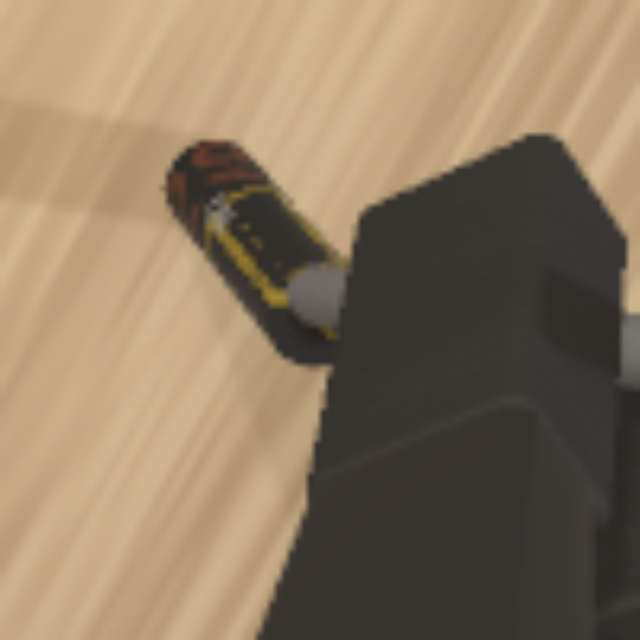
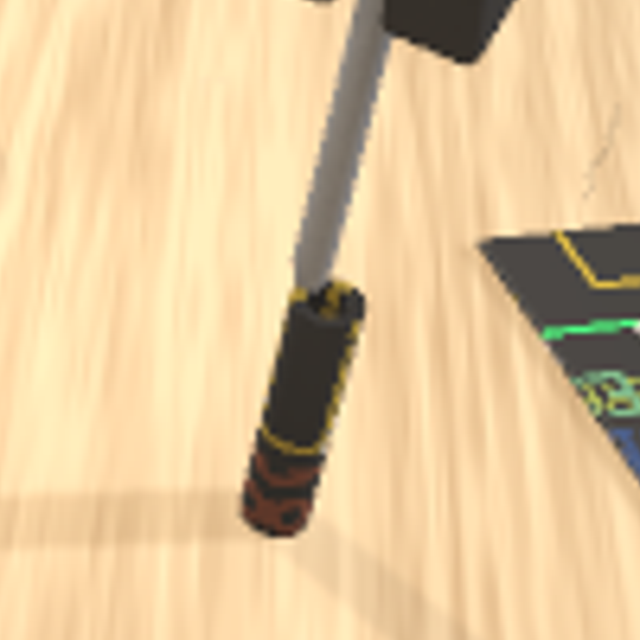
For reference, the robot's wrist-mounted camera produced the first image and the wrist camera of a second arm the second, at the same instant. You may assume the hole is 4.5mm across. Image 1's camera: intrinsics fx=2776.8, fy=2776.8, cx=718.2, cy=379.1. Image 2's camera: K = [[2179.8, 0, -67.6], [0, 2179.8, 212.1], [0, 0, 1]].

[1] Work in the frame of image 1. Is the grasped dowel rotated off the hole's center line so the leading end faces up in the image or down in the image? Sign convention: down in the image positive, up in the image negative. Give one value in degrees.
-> 13

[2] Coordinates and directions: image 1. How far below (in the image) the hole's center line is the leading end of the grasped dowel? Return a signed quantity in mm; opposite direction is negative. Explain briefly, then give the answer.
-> Leading end at (302, 292), hole at (319, 315)
Gap along the axis ≈ 0.5 mm
Pushed straight in, it lands at (300, 289)
Its miss has a component of 28.8 px up in the image
Scale that way ≈ 13.26 px/mm
Offset = 28.8 / 13.26 = 2.2 mm
So: -2.2

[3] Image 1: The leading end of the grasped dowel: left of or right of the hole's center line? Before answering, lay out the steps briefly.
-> Leading end at (302, 292), hole at (319, 315)
Gap along the axis ≈ 0.5 mm
Pushed straight in, it lands at (300, 289)
Its miss has a component of 17.4 px left
Scale that way ≈ 13.94 px/mm
Offset = 17.4 / 13.94 = 1.2 mm
So: Left

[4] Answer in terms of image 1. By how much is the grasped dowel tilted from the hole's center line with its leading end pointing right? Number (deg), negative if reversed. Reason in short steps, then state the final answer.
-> Leading end at (302, 292)
30 mm back along its center line: (519, 330)
If it were straight, that would be at (437, 454)
The difference has a component of 95.1 px right
At about 15.75 px/mm, that's 95.1 / 15.75 = 6.0 mm
Its tail end leans asin(6.0 / 30) = 12° that way, so its leading end points left
So: -12
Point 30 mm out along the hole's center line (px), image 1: (455, 480)
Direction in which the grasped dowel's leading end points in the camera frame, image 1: [-0.57, -0.10, 0.82]
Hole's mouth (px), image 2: (328, 300)
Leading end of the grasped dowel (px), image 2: (307, 286)
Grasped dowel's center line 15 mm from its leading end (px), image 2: (341, 148)
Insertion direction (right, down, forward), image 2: [-0.08, 0.78, 0.62]
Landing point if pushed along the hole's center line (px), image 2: (306, 290)
